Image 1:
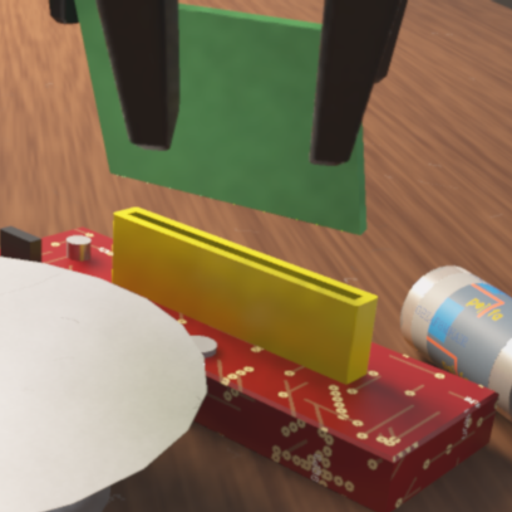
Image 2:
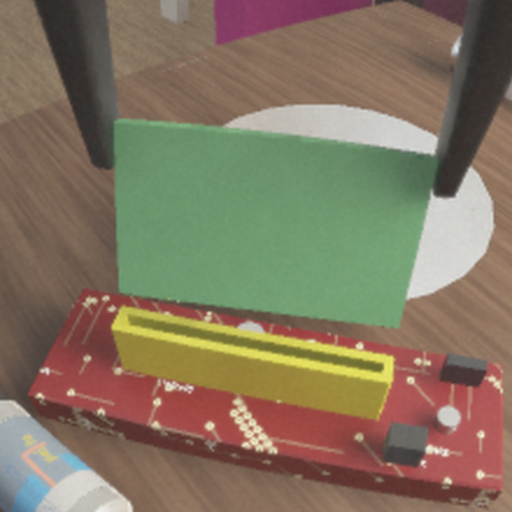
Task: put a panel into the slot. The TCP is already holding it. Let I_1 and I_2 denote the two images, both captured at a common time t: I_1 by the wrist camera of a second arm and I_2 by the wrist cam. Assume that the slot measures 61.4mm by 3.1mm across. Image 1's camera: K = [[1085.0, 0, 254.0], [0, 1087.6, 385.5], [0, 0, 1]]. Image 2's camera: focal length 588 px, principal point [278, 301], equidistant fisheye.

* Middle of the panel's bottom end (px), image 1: [230, 200]
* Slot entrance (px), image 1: [236, 252]
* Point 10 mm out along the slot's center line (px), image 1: [240, 205]
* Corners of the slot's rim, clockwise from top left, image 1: [126, 214], [136, 211], [363, 296], [354, 300]
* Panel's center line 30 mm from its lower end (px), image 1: [211, 55]
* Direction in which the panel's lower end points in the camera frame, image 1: [0.10, 0.77, 0.63]
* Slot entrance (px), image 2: [249, 343]
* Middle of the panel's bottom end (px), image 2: [258, 308]
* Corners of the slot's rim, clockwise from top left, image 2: [126, 314], [384, 362], [383, 373], [122, 323]
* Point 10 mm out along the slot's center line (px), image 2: [249, 315]
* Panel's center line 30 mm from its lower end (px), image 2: [271, 176]
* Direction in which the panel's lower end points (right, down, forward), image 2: [-0.10, 0.83, 0.54]
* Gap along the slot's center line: 10.9 mm
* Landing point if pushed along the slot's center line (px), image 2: [257, 339]
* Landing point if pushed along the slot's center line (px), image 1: [226, 251]
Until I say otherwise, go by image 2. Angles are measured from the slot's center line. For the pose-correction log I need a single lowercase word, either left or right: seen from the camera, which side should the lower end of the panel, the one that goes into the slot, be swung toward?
right
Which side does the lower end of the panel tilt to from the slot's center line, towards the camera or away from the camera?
Towards
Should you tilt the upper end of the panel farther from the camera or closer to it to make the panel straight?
closer
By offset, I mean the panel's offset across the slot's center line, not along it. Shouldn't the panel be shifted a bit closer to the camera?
Yes
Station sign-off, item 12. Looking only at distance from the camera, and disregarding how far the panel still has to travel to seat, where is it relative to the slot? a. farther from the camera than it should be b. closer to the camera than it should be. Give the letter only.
a
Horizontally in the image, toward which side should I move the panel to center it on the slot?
The left.
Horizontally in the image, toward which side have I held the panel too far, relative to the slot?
The right.
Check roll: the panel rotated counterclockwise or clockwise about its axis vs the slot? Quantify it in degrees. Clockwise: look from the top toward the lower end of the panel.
Counterclockwise, 6°
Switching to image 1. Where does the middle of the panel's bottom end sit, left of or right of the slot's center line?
Left
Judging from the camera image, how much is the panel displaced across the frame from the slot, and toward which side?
2.1 mm toward the left
